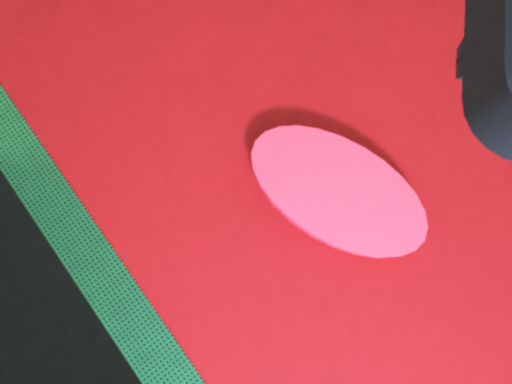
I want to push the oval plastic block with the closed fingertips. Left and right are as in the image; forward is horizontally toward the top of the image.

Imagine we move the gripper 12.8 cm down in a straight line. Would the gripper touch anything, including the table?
No
